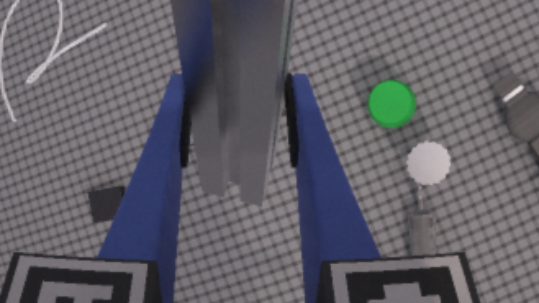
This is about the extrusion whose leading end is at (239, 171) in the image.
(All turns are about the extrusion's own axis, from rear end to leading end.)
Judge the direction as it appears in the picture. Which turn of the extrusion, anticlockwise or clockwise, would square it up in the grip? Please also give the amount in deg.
anticlockwise, 15 deg
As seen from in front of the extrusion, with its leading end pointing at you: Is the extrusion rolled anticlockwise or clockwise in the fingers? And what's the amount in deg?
anticlockwise, 15 deg
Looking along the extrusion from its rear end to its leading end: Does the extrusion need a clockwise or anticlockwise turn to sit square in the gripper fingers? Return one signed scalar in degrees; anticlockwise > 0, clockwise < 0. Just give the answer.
+15
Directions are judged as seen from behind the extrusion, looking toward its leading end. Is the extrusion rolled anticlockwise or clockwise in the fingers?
clockwise
